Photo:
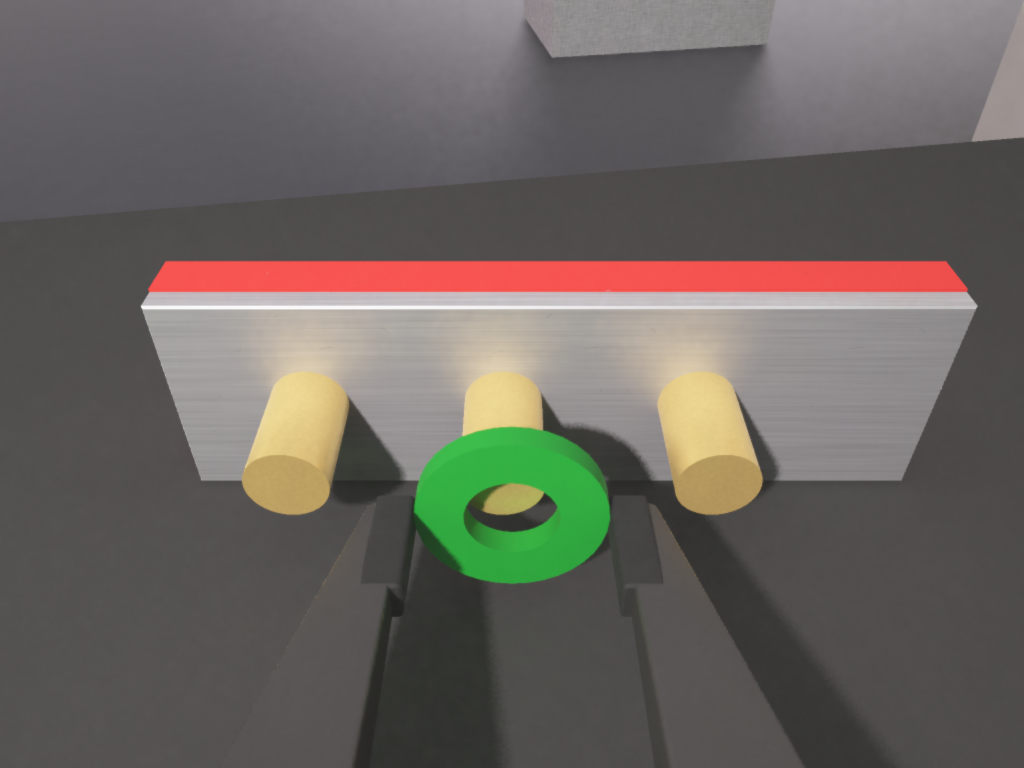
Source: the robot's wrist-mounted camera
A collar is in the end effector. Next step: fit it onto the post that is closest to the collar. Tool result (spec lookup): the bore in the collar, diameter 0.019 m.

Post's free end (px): (502, 485)
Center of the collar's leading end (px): (512, 499)
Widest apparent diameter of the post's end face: 86 px
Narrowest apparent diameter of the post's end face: 59 px
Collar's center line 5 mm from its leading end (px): (511, 517)
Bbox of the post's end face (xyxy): [459, 455, 545, 514]
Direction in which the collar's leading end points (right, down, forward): [0.01, -0.60, 0.80]
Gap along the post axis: 2.3 mm
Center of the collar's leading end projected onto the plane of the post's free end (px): (512, 490)
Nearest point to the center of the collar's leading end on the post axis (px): (502, 494)

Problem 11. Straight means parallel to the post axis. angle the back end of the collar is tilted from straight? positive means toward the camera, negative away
+3°

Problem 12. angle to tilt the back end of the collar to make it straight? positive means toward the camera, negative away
-3°

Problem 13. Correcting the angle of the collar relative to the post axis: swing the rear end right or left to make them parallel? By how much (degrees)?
Right, 1 deg

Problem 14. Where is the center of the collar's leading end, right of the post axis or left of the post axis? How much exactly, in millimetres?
Right, 2.0 mm

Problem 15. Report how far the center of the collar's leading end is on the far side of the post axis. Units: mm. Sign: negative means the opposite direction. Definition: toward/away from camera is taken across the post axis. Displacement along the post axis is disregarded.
1.4

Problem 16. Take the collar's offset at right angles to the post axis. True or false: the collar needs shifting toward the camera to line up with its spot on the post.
True
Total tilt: 3 deg
